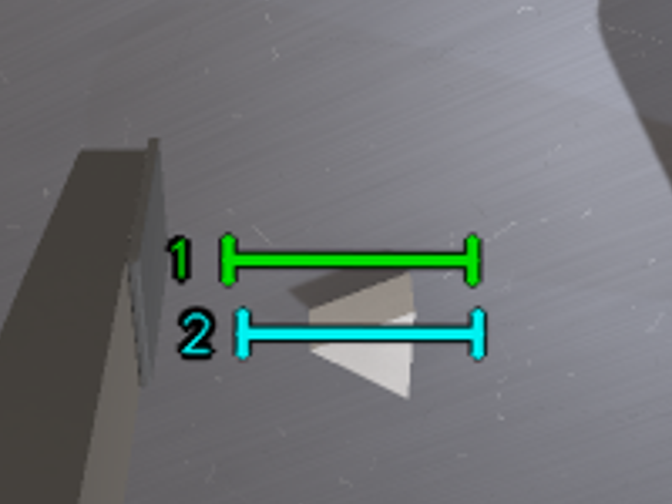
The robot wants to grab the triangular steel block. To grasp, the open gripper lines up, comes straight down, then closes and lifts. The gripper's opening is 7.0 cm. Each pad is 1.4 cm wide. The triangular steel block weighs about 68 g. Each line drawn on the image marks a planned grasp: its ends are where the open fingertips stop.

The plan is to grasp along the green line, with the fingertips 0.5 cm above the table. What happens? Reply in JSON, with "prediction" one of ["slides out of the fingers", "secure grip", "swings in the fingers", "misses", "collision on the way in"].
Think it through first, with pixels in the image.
Open fingertips: [228, 260] and [472, 260]
Way in: clear.
Between the pads: nothing. They close 0.2 cm to the side of it.
Answer: {"prediction": "misses"}
